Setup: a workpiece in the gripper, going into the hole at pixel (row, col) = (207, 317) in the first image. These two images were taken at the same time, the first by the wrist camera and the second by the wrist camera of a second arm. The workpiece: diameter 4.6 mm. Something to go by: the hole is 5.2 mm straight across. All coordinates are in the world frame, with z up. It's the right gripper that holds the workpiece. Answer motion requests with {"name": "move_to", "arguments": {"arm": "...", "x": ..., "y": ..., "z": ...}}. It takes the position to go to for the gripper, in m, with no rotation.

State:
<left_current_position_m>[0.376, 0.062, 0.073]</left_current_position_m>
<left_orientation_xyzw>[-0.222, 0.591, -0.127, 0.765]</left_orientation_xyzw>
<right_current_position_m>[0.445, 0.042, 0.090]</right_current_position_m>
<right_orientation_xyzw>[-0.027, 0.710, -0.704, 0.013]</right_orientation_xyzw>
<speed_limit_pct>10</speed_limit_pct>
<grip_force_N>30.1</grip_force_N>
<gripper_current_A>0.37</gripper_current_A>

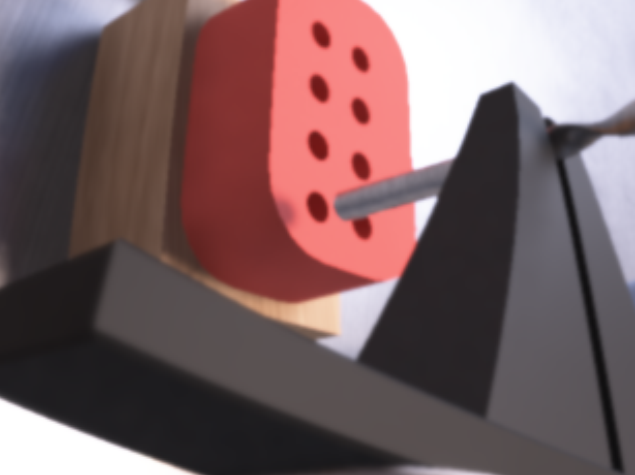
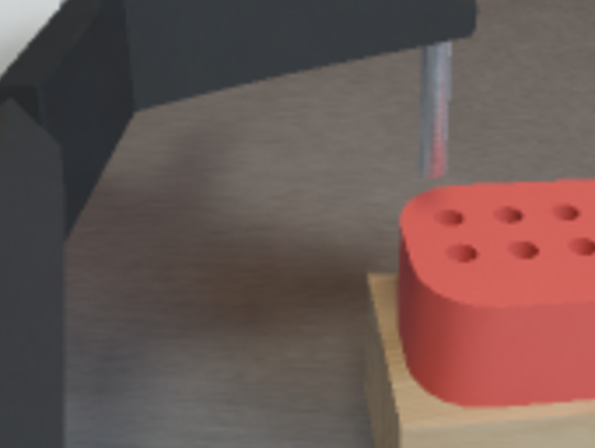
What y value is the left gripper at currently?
0.062 m

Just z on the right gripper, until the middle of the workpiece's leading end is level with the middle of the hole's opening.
{"name": "move_to", "arguments": {"arm": "right", "x": 0.445, "y": 0.042, "z": 0.083}}
